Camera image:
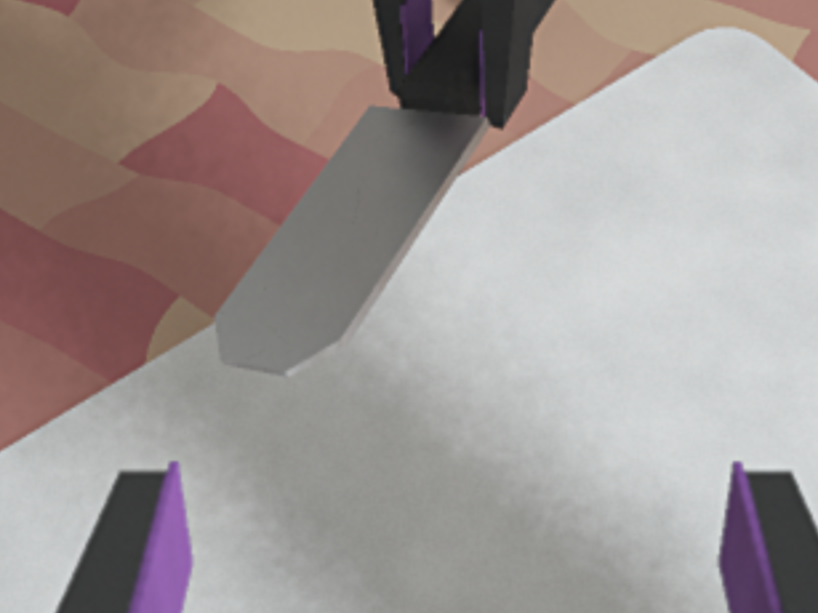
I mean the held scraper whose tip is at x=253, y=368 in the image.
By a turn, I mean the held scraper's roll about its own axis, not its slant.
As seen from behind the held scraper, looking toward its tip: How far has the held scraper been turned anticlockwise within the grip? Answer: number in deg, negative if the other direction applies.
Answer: -13.4
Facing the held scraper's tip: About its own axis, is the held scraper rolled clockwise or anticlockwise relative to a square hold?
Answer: Anticlockwise
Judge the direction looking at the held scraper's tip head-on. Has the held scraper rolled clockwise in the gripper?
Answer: No
